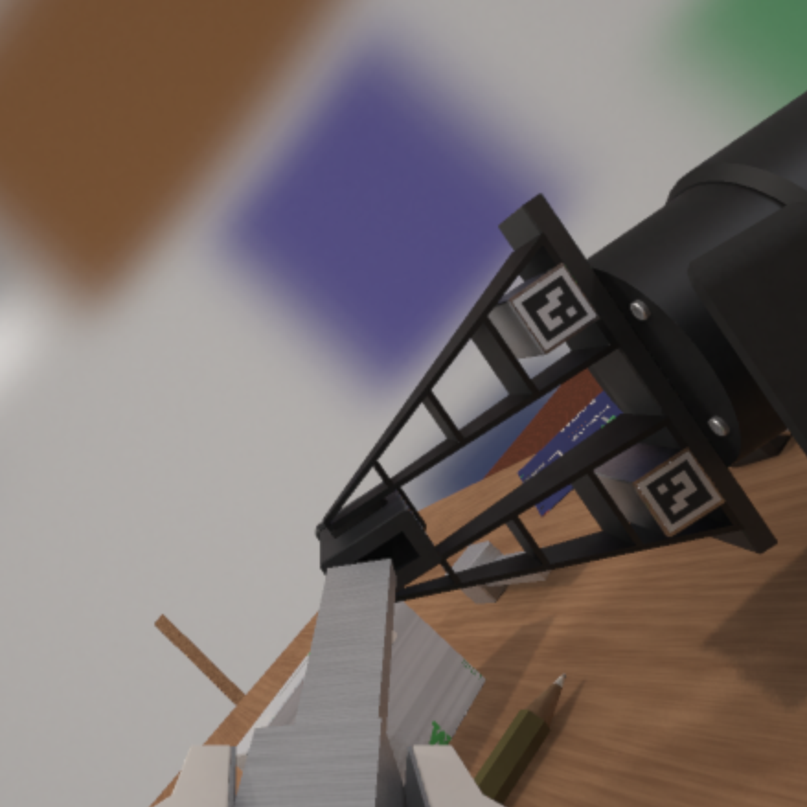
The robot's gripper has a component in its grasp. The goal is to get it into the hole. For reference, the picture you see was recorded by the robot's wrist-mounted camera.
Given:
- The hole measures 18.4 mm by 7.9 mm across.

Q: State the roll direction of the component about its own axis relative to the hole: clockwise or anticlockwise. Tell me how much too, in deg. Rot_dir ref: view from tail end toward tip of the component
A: 20° clockwise

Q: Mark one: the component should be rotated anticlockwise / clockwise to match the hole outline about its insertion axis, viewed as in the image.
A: anticlockwise

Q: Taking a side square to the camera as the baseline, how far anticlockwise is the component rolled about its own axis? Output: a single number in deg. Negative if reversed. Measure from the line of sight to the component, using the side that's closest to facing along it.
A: 21

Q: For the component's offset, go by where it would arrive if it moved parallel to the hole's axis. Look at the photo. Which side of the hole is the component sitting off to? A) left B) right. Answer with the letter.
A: A

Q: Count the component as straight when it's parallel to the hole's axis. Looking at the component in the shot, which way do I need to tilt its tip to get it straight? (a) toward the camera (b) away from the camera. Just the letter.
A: b

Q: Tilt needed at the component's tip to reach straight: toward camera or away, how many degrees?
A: Away, 17°

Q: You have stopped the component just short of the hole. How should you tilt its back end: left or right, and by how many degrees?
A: Right, 12°

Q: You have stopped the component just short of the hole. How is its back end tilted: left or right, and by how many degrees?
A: Left, 12°
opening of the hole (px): [380, 563]
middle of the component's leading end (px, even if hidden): [362, 570]
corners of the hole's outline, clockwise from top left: [341, 570], [402, 530], [420, 556], [359, 595]
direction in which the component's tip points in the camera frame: [0.21, -0.41, 0.89]
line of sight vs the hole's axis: 16°
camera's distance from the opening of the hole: 18.8 cm
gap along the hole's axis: 2.1 mm
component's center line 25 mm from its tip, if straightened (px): [368, 601]
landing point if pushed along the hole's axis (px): [361, 568]
